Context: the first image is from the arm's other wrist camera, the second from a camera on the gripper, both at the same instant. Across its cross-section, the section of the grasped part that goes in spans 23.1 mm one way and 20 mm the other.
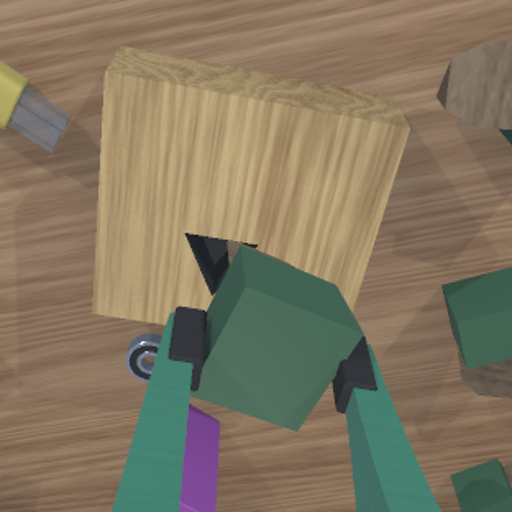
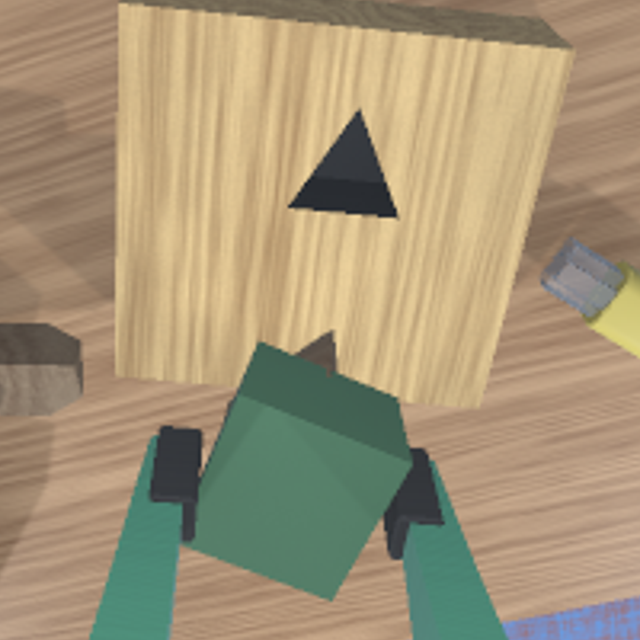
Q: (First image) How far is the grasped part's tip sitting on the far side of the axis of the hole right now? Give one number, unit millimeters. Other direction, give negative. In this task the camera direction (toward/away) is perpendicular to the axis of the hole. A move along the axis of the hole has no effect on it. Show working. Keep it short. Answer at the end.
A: The first image: tip at (254, 264), hole at (218, 258)
The second image: tip at (305, 371), hole at (348, 179)
Let g be the gap along the axis, d the offset away from the first image's camera, and s the offset to the right in the first image
s ≈ 10.2 mm
In the first image it looks 0.7 mm out along the axis: 0.44 g + 0.9 d - 0.04 s = 0.7
In the second image it looks 29.7 mm out along the axis: 0.3 g - 0.93 d - 0.21 s = 29.7
Solving: g = 43.7 mm, d = -20.1 mm
Final answer: -20.1

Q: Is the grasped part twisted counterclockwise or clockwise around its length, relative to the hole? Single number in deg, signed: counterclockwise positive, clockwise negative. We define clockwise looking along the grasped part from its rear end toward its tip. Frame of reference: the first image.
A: -16
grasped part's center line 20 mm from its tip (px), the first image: (262, 305)
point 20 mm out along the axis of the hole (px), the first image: (216, 289)
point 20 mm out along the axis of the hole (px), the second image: (355, 213)
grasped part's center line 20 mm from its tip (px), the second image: (298, 425)
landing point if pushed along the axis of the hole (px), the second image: (299, 277)
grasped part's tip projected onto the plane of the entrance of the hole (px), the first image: (253, 198)
